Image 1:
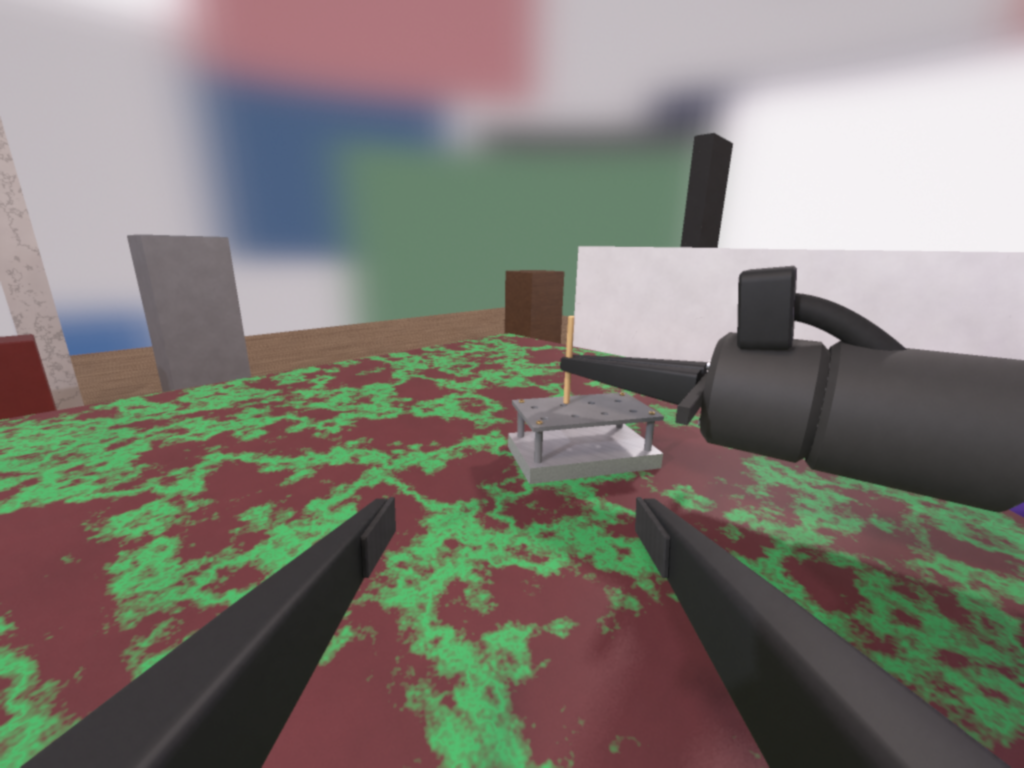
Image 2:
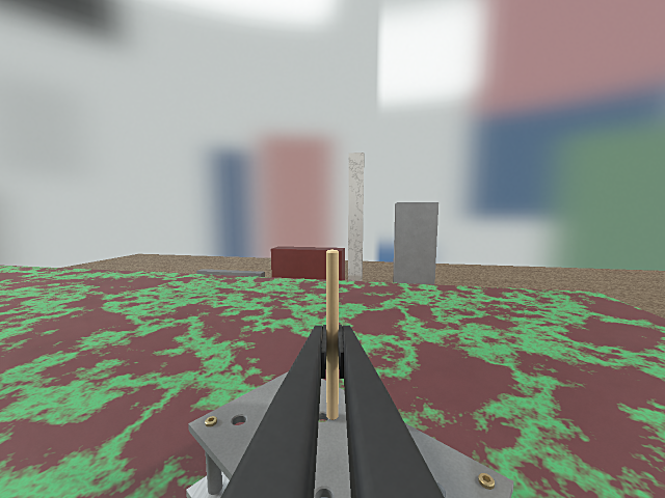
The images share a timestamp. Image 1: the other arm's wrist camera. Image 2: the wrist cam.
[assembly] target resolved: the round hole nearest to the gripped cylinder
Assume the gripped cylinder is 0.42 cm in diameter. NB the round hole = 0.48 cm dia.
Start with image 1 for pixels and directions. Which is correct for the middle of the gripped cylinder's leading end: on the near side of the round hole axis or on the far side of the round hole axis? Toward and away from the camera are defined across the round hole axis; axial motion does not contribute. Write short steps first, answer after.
Image 1: tip at (566, 403), round hole at (563, 405)
Image 2: tip at (332, 417), round hole at (322, 416)
Let g be the gap along the axis, d the offset away from image 1's camera, and s the offset to the right in image 1
s ≈ 1.9 mm
In image 1 it looks 1.2 mm out along the axis: 0.94 g + 0.34 d = 1.2
In image 2 it looks 3.7 mm across the axis (right is positive): 0.92 d + 0.4 s = 3.7
Solving: g = 0.1 mm, d = 3.2 mm
So: far side
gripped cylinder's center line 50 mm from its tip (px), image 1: (570, 331)
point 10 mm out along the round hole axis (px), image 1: (564, 391)
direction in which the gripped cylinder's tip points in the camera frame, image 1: [-0.02, 0.96, 0.30]
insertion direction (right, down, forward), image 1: [-0.02, 0.96, 0.30]
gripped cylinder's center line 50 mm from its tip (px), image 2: (332, 280)
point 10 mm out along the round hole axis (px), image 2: (321, 390)
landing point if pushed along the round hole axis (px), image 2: (332, 417)
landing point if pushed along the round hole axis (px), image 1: (566, 403)
